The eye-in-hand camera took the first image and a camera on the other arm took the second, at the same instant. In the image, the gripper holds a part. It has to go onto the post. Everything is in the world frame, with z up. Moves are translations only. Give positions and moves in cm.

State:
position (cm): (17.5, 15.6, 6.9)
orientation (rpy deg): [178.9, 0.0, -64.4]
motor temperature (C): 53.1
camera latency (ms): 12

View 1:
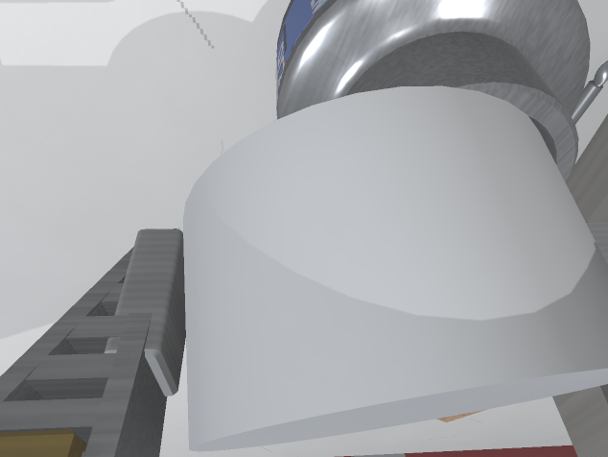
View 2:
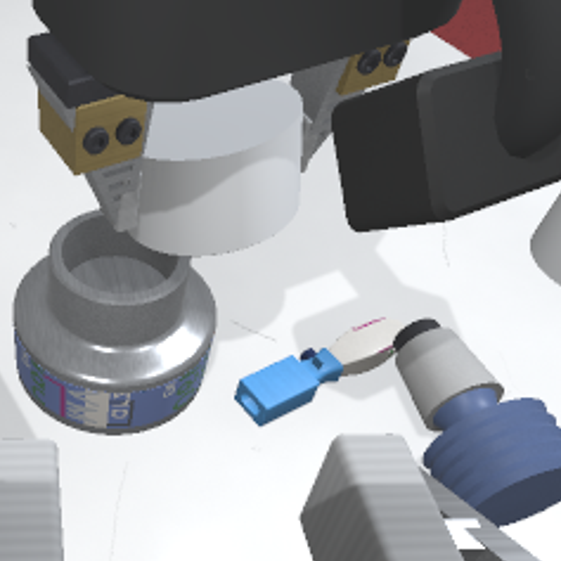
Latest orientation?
[178.9, 0.0, -64.4]

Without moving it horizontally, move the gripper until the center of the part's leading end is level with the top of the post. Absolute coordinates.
(17.5, 15.6, 5.3)
